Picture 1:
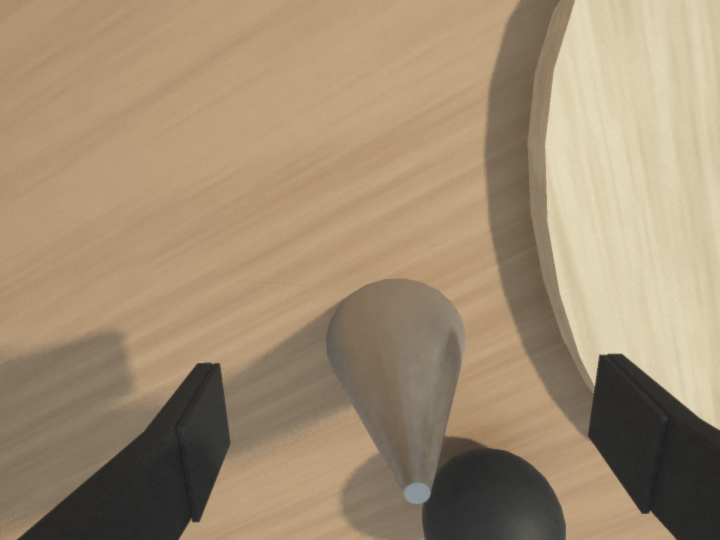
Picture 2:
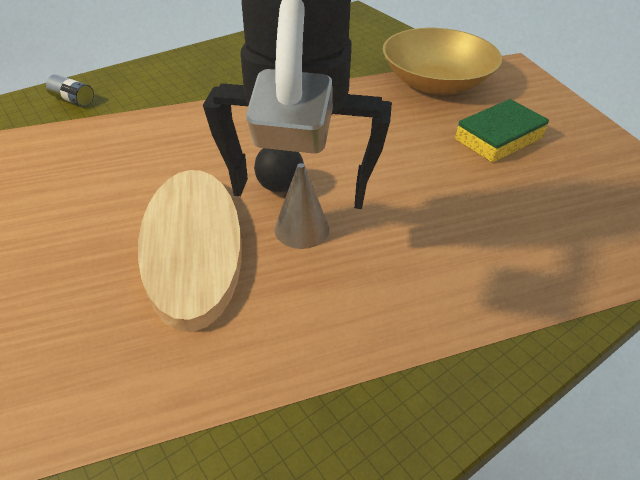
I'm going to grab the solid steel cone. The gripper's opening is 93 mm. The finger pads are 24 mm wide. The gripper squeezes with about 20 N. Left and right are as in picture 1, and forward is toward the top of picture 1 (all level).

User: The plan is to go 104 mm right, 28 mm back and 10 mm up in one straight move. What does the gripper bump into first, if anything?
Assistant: The solid steel cone
